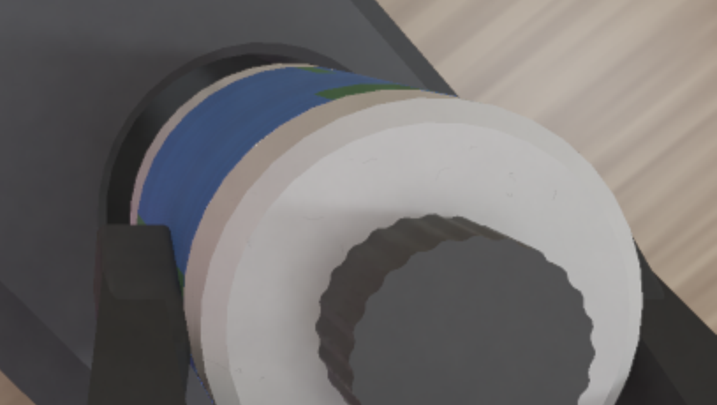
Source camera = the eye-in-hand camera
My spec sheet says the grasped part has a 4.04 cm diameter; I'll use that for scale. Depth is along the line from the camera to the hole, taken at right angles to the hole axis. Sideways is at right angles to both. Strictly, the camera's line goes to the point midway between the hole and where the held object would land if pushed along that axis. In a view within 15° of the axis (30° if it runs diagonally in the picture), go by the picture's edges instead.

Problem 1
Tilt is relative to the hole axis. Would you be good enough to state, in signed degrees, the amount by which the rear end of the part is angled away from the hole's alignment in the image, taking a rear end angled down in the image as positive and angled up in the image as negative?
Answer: +4°
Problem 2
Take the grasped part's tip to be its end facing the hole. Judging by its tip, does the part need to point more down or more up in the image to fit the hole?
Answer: down
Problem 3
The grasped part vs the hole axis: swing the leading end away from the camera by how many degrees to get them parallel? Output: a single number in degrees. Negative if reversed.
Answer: -8
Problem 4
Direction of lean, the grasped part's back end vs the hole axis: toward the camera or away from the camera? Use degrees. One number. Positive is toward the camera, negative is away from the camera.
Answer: 8
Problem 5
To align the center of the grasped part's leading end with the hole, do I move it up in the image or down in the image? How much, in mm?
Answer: 0 mm
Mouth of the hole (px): (257, 207)
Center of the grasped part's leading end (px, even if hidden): (280, 215)
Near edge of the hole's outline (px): (121, 153)
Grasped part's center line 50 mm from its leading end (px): (383, 292)
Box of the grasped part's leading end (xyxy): [144, 79, 416, 347]
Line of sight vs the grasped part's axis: 15 degrees
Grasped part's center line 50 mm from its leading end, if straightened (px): (456, 286)
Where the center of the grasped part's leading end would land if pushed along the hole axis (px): (258, 207)
